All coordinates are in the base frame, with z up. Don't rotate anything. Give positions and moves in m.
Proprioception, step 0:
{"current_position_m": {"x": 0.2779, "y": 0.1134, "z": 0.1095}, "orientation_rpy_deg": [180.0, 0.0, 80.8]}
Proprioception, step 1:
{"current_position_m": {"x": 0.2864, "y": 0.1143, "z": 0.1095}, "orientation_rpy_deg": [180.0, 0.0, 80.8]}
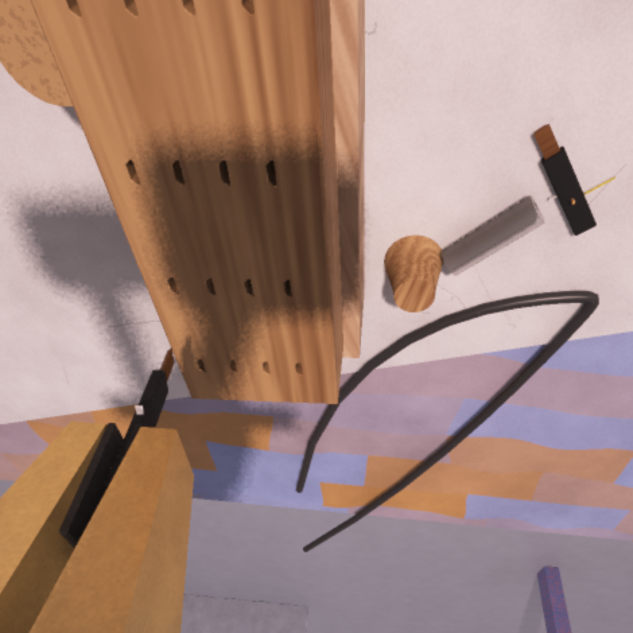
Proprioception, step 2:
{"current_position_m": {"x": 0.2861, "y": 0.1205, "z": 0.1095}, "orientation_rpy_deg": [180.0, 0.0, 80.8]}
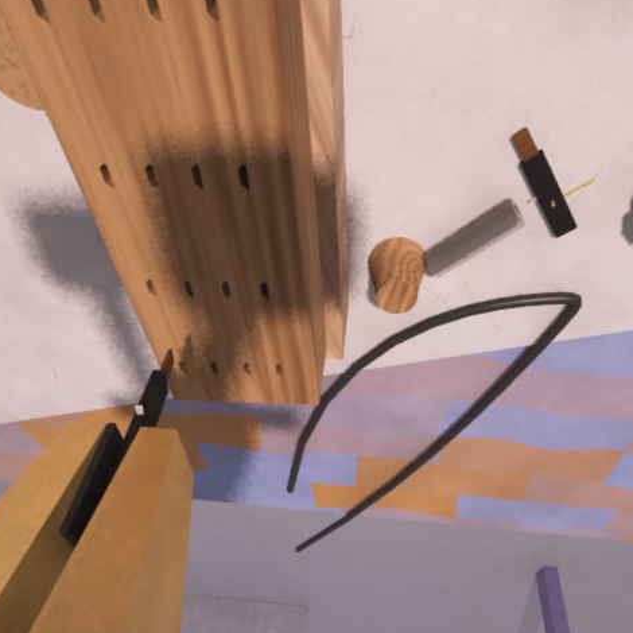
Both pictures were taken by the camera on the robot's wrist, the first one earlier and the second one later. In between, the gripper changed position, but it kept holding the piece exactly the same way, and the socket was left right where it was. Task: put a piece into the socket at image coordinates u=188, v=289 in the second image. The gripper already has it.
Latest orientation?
[180.0, 0.0, 80.8]

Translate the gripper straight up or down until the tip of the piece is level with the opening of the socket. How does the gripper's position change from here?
{"x": 0.0000, "y": 0.0000, "z": -0.0201}

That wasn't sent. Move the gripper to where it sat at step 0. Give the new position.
{"x": 0.2779, "y": 0.1134, "z": 0.1095}
